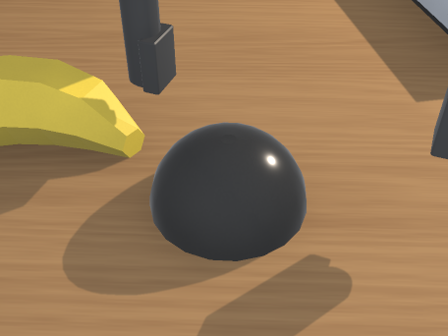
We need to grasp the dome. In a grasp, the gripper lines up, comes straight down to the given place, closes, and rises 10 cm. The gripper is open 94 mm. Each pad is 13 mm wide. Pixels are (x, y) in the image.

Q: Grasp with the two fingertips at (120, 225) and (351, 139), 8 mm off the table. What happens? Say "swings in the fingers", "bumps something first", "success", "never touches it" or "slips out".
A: success
